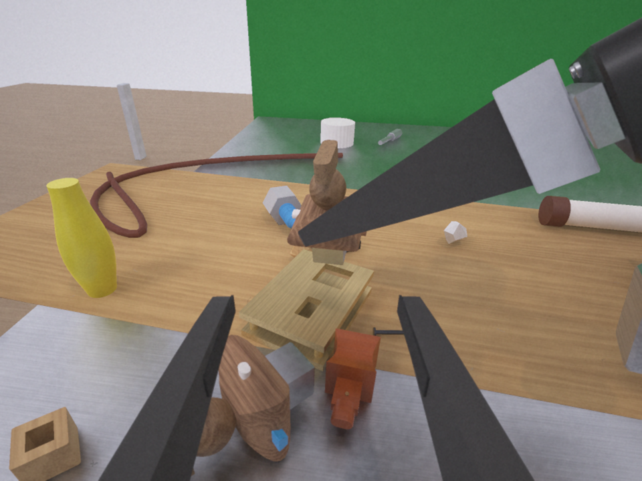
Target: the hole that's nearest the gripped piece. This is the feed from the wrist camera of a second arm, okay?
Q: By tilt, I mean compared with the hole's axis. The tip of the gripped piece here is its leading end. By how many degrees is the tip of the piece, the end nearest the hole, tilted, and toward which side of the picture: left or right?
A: 4° to the right
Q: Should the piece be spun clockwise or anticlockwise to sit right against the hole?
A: clockwise
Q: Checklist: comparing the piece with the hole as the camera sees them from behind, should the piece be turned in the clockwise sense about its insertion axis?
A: Yes
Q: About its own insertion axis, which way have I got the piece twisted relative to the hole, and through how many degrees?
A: Counterclockwise, through 15 degrees.
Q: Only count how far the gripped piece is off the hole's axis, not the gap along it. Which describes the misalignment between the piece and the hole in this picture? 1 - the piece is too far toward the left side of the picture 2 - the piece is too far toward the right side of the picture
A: 1
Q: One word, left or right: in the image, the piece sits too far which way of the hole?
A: left
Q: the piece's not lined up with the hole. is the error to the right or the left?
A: to the left
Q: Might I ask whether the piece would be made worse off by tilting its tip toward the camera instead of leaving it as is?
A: No
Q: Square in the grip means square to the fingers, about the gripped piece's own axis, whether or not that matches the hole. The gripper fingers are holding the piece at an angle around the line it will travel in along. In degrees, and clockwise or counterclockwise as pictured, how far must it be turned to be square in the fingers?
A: 19 degrees, clockwise
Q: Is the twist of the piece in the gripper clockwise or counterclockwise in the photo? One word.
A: counterclockwise
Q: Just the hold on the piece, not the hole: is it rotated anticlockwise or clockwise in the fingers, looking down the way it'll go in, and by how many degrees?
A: Anticlockwise, 19°
